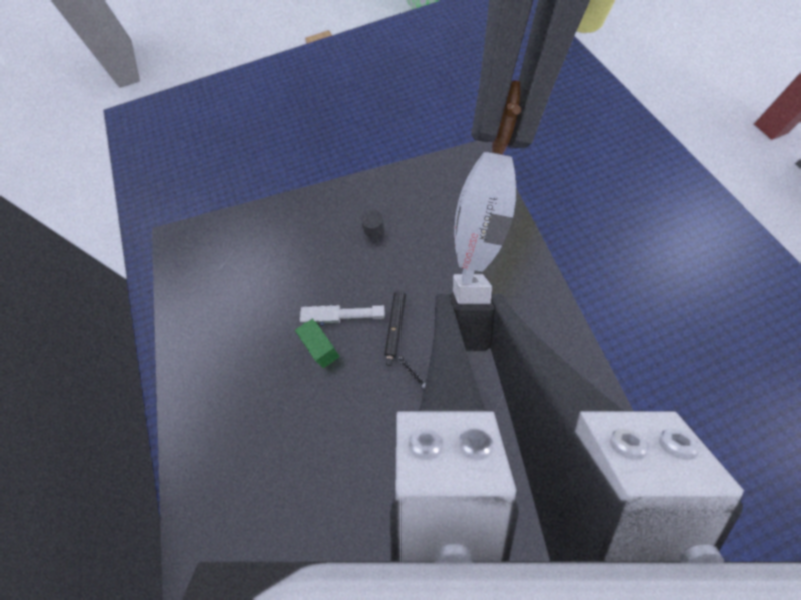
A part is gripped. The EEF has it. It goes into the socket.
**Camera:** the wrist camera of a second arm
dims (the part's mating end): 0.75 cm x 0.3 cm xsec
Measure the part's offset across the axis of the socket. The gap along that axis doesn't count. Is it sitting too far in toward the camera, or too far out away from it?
Too far in toward the camera

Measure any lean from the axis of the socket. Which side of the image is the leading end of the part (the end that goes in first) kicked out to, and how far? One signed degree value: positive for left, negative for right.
10°

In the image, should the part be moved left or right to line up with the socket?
Right
